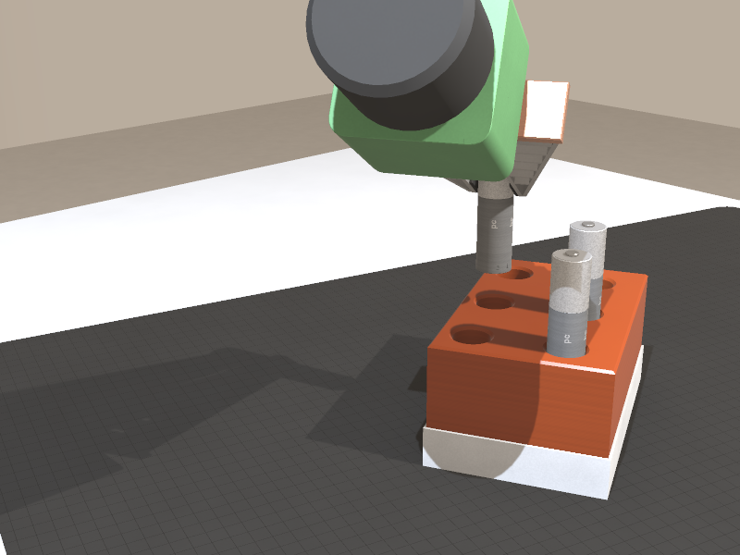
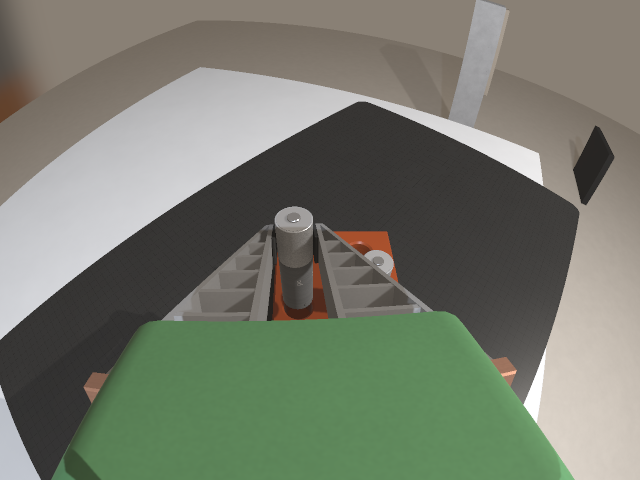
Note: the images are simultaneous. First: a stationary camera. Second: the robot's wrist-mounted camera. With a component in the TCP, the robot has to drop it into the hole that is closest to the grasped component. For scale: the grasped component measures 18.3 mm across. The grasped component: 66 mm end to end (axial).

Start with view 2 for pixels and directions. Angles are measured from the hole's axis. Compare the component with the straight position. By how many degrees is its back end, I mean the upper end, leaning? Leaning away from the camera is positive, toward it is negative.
+2°

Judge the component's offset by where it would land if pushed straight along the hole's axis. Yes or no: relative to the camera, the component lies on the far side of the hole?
No

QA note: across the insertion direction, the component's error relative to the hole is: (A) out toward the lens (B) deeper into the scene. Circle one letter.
A

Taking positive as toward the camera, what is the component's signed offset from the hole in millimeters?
+6.0 mm
